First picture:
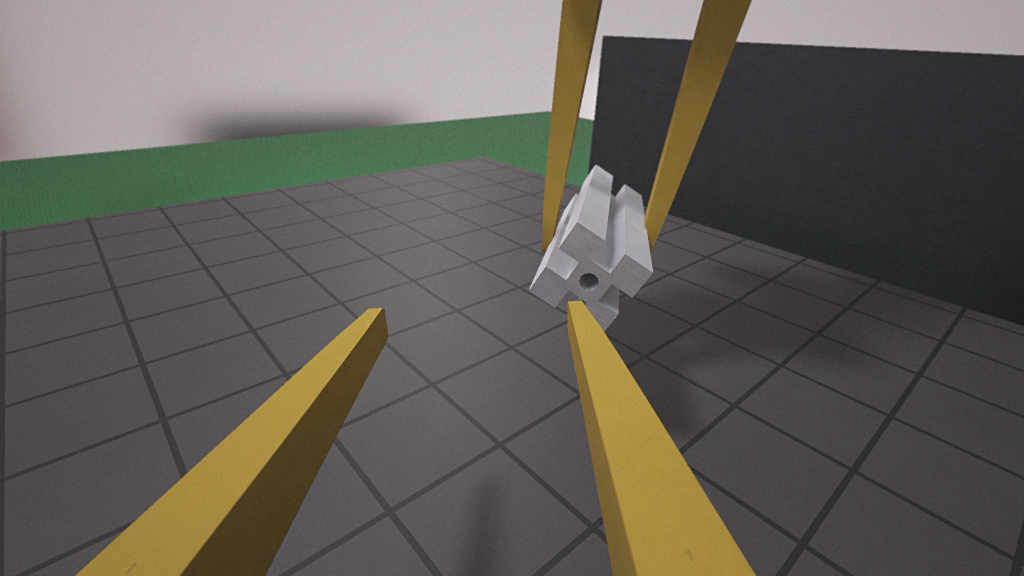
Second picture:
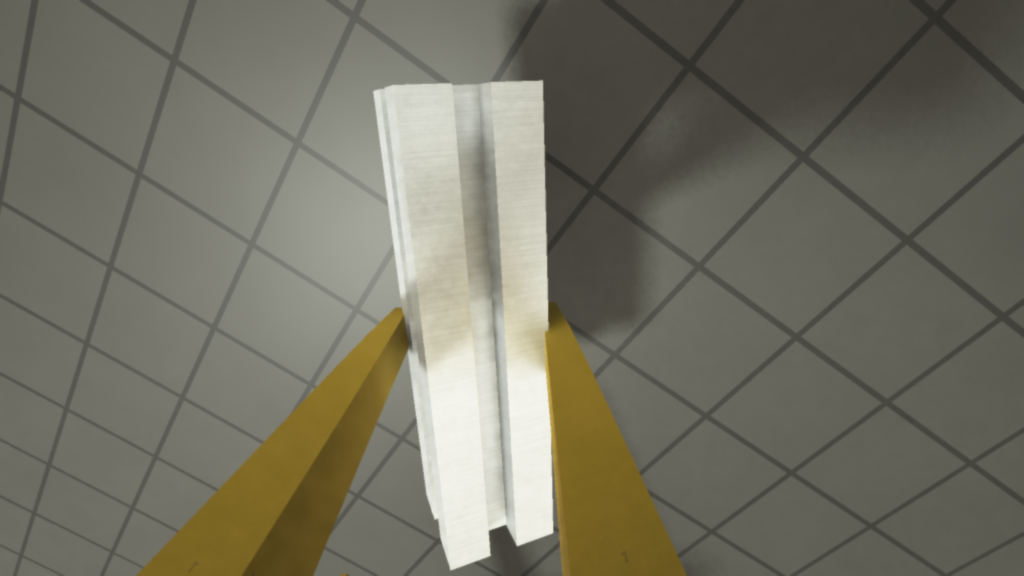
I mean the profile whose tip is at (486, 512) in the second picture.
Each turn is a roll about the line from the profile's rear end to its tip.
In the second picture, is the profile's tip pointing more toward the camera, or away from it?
away

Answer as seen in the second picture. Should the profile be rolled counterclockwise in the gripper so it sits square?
no

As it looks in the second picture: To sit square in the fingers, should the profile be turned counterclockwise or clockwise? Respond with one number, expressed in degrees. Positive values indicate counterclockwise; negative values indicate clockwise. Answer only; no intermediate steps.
-22.3

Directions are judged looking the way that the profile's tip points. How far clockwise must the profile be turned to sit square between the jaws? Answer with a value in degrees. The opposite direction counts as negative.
22.3
